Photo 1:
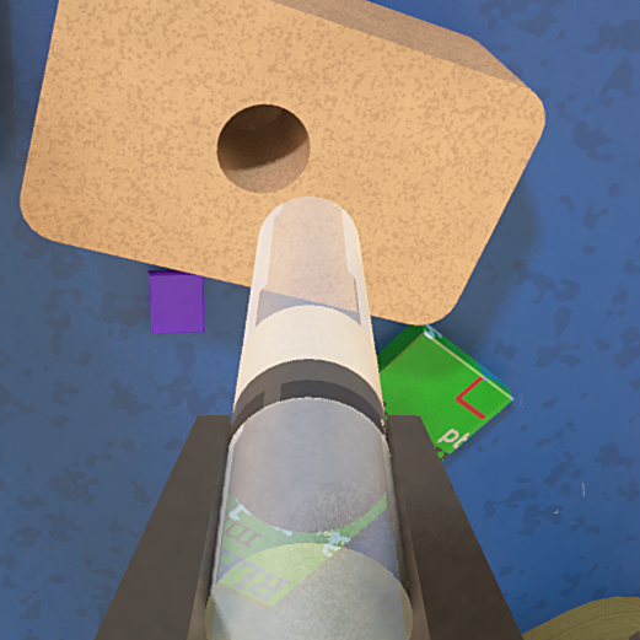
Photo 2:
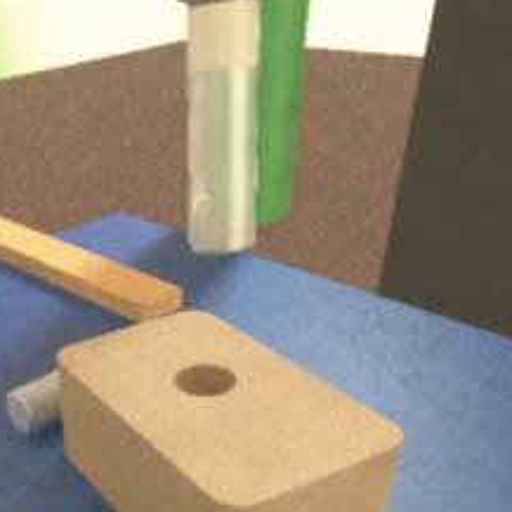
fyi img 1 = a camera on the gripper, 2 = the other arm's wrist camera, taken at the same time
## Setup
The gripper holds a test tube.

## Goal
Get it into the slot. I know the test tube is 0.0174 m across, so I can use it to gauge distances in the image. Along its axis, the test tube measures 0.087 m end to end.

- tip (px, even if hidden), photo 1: (308, 242)
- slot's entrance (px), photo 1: (263, 150)
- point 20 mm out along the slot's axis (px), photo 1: (273, 188)
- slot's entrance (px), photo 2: (204, 380)
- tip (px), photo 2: (222, 247)
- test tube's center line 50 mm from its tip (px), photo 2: (222, 38)
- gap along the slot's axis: 43.0 mm
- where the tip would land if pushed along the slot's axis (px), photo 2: (214, 383)
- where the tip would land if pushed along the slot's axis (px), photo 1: (280, 148)
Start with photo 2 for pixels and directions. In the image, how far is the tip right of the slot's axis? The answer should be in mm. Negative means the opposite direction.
3.0
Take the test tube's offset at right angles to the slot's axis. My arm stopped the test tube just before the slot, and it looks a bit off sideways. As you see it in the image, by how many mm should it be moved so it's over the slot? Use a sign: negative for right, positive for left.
+3.0 mm
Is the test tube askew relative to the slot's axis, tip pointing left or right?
right
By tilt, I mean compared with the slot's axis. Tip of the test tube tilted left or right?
Right
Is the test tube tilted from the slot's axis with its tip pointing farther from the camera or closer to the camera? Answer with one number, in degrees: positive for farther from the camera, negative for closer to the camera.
-10.0
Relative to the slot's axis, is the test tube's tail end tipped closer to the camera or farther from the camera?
farther
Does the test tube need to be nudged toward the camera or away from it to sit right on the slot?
Away from it
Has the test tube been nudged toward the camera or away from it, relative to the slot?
Toward it
